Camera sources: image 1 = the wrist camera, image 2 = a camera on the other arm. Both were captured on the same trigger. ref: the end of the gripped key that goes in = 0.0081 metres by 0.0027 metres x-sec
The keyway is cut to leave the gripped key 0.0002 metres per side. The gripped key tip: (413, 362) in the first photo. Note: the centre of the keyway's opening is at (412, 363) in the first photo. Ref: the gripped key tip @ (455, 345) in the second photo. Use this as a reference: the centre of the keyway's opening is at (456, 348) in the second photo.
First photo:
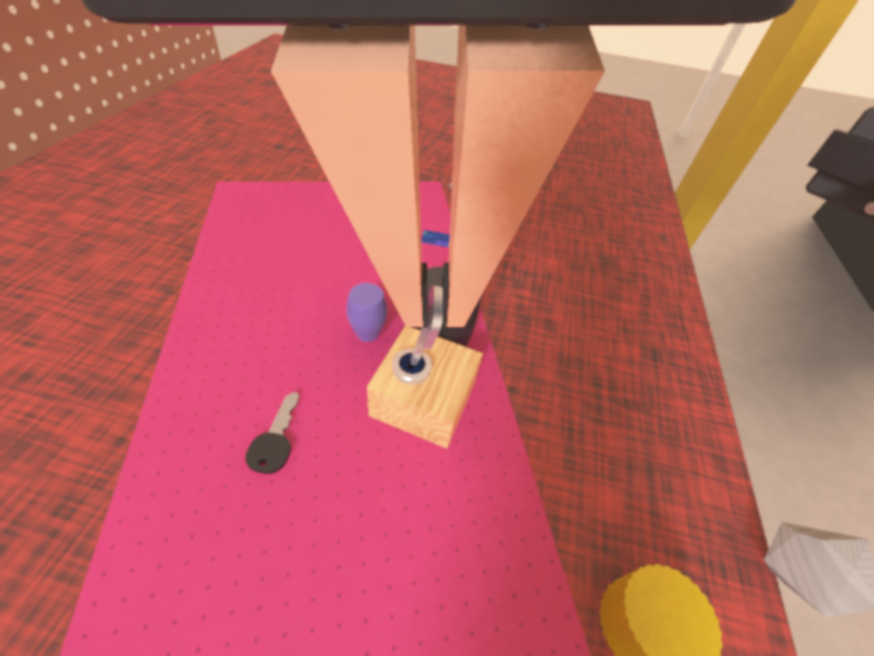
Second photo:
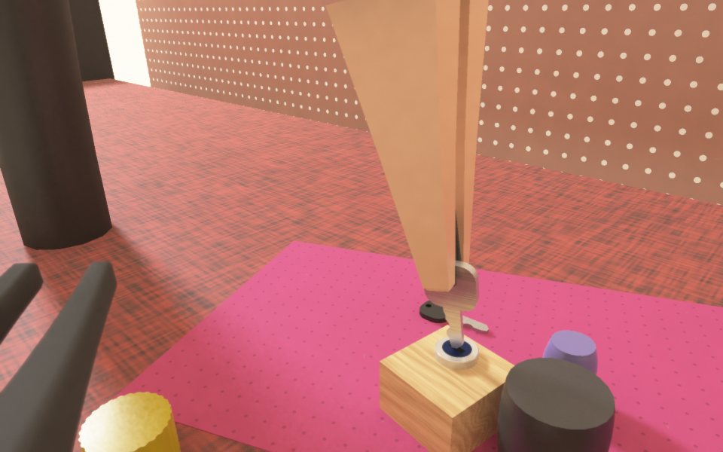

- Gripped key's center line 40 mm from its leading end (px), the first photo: (433, 313)
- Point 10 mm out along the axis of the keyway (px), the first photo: (413, 351)
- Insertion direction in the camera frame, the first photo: [-0.08, 0.65, 0.75]
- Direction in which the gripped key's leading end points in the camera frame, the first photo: [-0.25, 0.59, 0.77]
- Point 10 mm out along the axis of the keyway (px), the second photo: (458, 330)
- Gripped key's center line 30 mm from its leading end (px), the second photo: (451, 296)
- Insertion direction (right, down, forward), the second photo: [0.02, 0.91, 0.40]
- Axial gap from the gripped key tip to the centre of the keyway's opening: 1 mm
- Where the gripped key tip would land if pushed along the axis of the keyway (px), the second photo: (455, 348)
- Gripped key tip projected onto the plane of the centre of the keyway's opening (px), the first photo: (413, 364)
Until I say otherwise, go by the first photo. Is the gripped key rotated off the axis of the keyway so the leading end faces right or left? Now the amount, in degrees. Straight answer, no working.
Left, 10°
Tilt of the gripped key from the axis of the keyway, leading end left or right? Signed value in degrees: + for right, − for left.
-10
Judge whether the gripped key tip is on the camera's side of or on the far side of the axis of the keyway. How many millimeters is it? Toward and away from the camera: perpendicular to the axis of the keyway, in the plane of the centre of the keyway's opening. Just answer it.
Camera's side, 1 mm
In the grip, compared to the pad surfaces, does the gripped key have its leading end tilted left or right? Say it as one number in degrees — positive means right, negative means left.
-15
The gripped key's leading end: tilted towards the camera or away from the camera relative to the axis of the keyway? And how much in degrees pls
Away, 3°
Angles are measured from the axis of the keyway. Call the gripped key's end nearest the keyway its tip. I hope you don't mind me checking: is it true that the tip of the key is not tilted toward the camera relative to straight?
Yes
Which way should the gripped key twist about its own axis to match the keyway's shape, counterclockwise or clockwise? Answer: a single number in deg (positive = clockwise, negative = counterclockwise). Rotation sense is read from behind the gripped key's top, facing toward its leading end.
23
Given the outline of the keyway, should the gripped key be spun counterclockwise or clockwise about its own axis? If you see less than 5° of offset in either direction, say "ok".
Clockwise
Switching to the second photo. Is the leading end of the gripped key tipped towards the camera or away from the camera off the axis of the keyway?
Away
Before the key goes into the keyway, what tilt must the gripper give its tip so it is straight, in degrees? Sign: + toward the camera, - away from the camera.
+8°
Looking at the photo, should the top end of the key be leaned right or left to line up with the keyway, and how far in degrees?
Right, 6°
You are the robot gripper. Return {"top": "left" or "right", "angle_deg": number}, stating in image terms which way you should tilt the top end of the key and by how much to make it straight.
{"top": "right", "angle_deg": 6}
